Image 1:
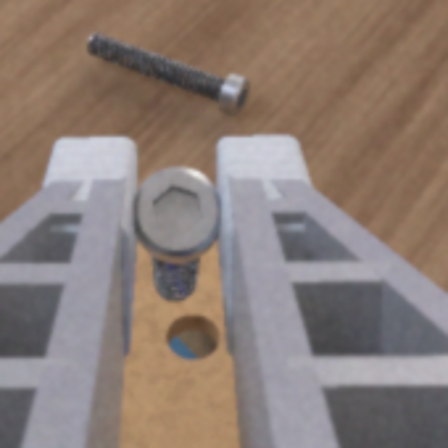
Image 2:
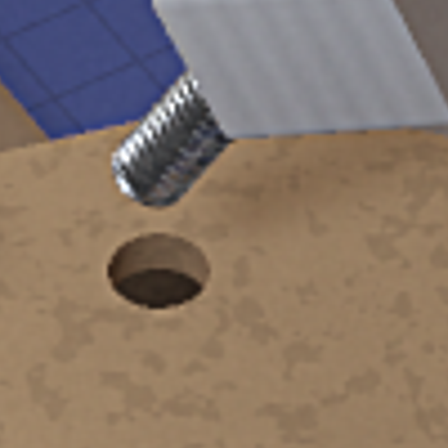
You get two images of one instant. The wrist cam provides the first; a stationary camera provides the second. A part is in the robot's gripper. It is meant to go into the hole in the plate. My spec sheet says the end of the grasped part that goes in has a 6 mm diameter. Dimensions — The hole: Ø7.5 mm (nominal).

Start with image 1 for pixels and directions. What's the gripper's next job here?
Tilt the part's top 28° away from the camera, pivoting on its tip. Shift the part 2.4 mm right. Then slide it straight in.
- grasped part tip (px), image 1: x=175, y=280
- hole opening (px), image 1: x=193, y=336
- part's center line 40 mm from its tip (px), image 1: x=177, y=211
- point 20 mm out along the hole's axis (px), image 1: x=193, y=243
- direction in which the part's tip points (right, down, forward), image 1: [0.01, 0.41, 0.91]
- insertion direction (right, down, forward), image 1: [0.02, 0.79, 0.62]
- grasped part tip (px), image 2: x=147, y=174
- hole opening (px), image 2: x=158, y=270
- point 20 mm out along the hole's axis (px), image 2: x=158, y=81
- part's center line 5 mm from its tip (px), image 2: x=177, y=141
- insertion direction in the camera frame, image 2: [-0.03, 0.69, 0.72]
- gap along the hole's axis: 12.7 mm
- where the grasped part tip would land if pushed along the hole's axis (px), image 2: x=147, y=293
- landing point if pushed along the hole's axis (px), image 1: x=175, y=337
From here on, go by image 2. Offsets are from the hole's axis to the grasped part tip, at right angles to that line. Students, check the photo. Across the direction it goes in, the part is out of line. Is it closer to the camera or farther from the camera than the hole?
Closer
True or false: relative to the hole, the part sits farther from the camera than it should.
False
